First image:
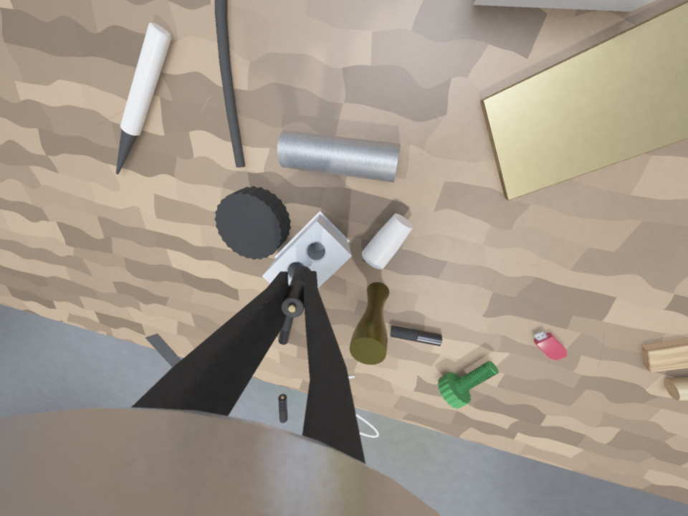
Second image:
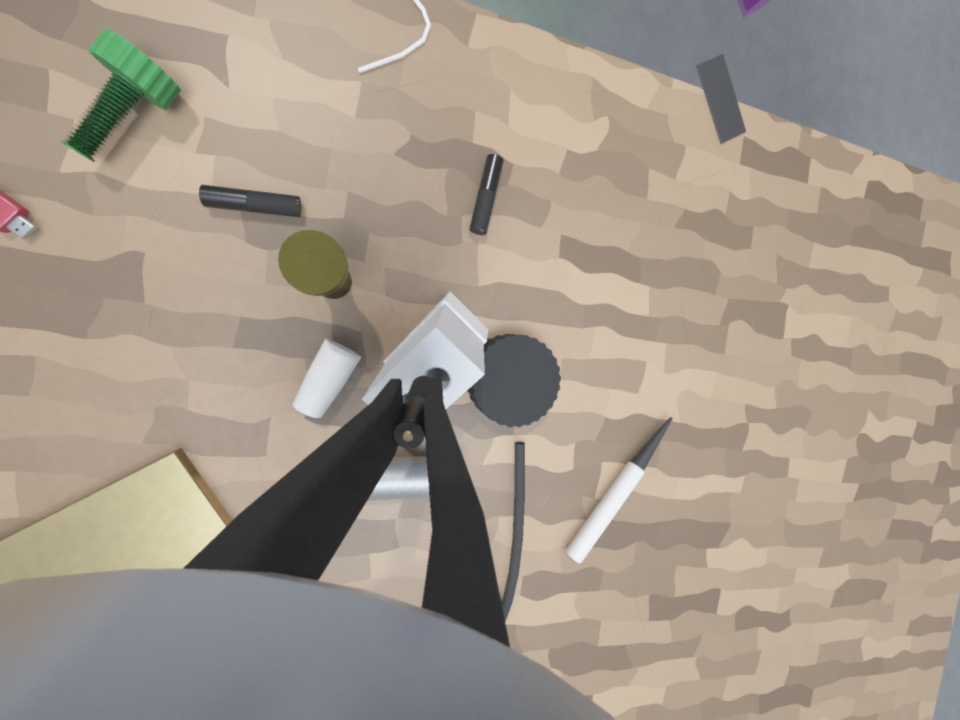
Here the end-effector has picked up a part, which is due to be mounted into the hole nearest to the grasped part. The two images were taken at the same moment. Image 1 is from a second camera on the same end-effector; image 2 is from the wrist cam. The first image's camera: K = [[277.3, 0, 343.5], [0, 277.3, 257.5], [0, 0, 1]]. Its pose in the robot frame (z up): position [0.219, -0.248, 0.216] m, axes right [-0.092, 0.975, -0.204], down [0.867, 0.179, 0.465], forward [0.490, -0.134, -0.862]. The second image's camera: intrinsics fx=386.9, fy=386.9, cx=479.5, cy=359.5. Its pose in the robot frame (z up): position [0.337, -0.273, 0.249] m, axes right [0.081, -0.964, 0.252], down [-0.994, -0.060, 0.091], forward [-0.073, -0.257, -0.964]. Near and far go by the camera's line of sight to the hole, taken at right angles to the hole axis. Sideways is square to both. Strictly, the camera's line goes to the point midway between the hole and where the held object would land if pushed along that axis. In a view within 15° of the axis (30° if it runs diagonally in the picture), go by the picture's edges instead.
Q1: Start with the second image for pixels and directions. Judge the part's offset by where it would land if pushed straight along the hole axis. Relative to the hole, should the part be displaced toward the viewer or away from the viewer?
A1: Toward the viewer
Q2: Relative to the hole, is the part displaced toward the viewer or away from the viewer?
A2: Away from the viewer
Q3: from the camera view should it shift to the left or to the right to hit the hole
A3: to the right
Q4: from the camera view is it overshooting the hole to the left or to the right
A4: to the left
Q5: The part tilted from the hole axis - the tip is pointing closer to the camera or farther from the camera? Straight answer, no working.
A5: farther
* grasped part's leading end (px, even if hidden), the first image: (303, 273)
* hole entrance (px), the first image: (296, 271)
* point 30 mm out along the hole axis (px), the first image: (289, 287)
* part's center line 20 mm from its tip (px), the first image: (299, 286)
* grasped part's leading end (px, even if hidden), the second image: (423, 386)
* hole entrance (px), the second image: (437, 380)
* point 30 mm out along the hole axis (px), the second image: (429, 411)
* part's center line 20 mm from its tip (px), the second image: (417, 405)
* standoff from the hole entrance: 6.6 mm
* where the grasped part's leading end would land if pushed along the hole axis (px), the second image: (425, 380)
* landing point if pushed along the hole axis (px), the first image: (304, 270)
